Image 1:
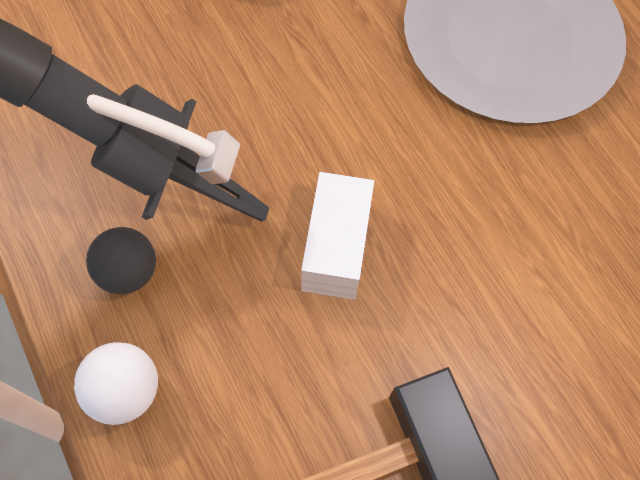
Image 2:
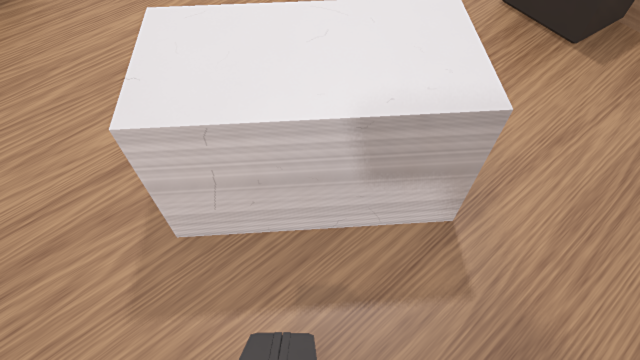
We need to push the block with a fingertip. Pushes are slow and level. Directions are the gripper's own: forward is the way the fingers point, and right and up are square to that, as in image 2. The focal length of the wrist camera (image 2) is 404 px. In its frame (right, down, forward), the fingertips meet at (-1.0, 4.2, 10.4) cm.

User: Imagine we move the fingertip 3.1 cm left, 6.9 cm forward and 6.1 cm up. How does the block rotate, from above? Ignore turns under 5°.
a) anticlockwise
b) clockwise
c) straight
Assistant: b

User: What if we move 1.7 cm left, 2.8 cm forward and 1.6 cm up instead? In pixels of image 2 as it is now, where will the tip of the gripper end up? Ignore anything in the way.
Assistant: (235, 240)
